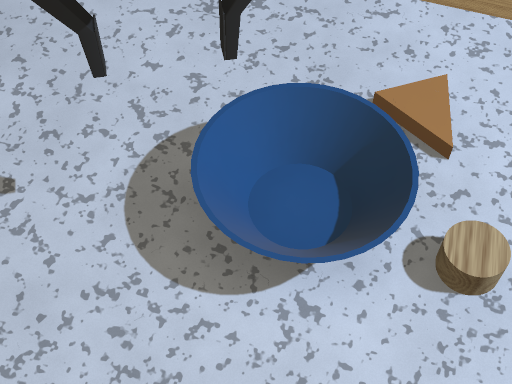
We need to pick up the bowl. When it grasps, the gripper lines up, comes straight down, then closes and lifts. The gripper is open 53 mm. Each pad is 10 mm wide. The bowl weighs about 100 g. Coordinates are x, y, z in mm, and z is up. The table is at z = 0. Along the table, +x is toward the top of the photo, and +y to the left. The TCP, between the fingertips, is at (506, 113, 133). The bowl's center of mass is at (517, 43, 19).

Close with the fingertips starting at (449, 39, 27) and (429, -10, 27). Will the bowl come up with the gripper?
No
